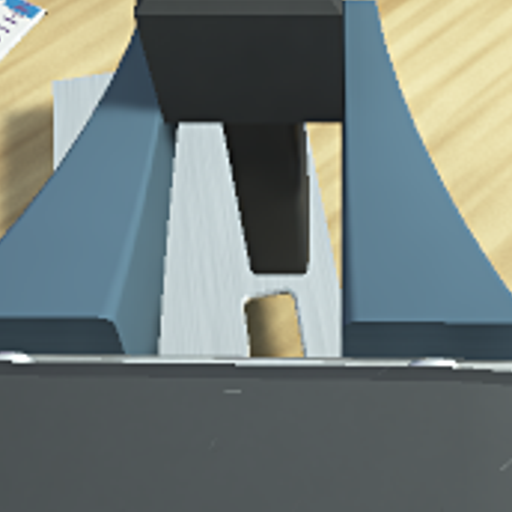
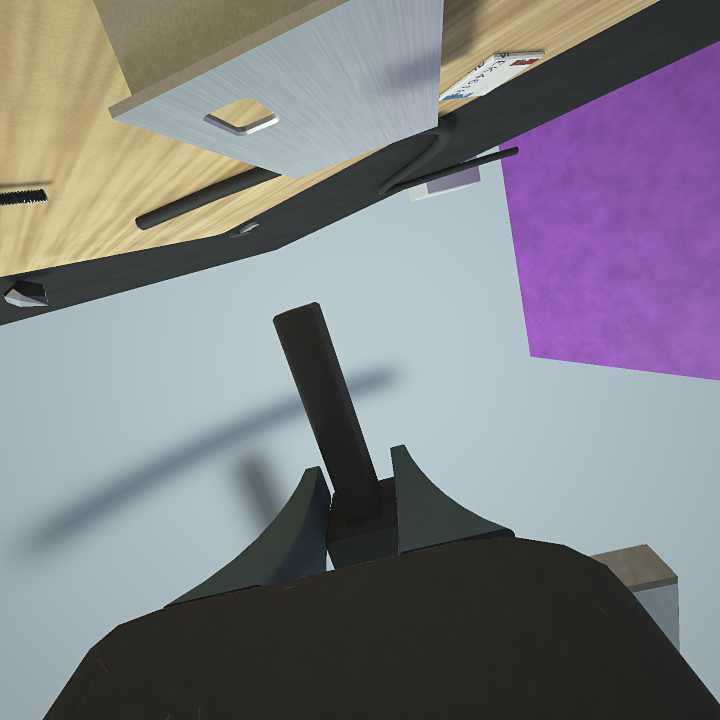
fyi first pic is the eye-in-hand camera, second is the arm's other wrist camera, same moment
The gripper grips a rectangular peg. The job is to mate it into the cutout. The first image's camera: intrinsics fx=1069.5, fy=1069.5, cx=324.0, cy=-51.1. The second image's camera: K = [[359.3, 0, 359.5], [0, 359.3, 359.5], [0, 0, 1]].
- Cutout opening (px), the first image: (273, 330)
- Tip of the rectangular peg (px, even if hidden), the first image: (280, 233)
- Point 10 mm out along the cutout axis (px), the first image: (271, 307)
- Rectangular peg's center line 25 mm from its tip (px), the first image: (271, 159)
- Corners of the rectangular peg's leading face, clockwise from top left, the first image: (259, 195), (305, 195), (303, 272), (254, 272)
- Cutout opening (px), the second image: (244, 119)
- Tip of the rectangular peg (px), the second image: (296, 308)
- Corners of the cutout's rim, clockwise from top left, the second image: (202, 118), (247, 97), (279, 119), (241, 136)
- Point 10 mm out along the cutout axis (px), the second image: (262, 173)
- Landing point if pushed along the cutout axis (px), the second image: (232, 122)
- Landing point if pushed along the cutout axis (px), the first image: (286, 333)
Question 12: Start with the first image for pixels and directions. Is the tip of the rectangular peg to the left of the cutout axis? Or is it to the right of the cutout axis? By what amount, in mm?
2 mm right
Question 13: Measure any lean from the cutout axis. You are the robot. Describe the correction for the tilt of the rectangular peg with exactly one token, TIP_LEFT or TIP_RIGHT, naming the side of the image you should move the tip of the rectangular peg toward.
TIP_LEFT
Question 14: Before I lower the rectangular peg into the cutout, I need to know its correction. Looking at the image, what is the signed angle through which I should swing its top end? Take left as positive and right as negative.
-2°
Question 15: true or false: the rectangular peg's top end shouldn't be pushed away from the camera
false
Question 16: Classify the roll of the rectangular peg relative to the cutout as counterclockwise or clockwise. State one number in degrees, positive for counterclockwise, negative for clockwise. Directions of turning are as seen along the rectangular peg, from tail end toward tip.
-11
